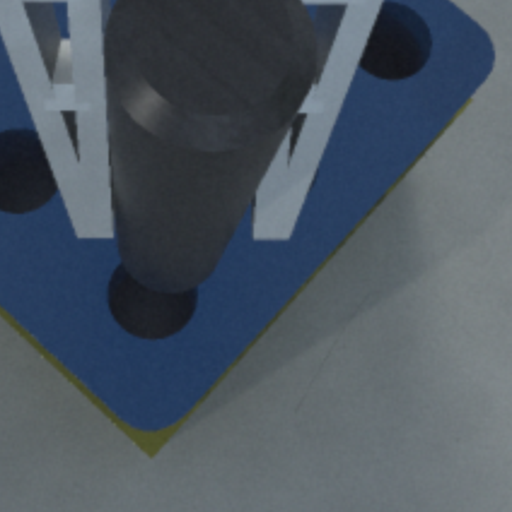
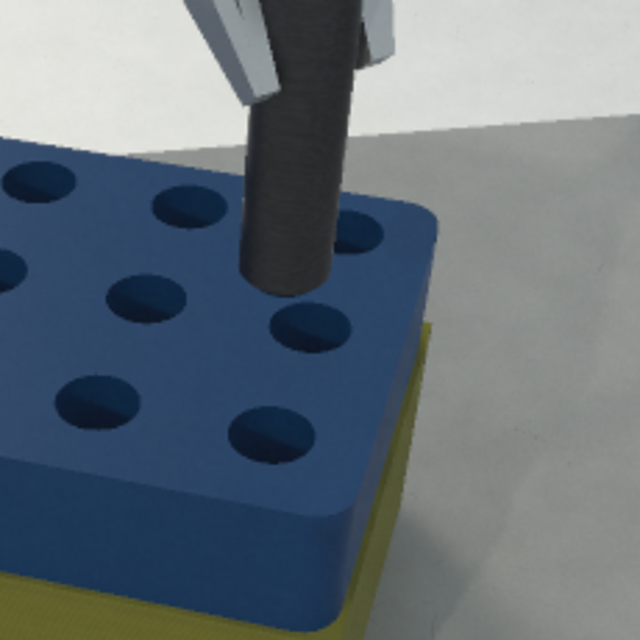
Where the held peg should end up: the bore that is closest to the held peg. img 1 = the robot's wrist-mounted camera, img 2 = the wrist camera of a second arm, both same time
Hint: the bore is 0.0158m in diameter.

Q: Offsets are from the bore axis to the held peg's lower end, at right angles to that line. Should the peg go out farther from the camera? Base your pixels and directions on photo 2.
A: No
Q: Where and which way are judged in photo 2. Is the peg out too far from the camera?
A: Yes
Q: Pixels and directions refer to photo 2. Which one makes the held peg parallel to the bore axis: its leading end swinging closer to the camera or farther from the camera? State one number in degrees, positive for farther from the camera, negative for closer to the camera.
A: -1
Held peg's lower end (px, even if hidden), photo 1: (169, 243)
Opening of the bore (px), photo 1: (152, 294)
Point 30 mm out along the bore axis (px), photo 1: (157, 265)
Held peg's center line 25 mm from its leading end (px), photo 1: (177, 207)
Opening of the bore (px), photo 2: (271, 434)
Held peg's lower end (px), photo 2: (283, 276)
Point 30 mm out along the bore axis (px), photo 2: (284, 289)
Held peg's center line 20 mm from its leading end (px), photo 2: (294, 165)
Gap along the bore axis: 29.8 mm
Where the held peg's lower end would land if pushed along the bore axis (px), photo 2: (271, 420)
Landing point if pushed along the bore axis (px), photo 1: (163, 275)
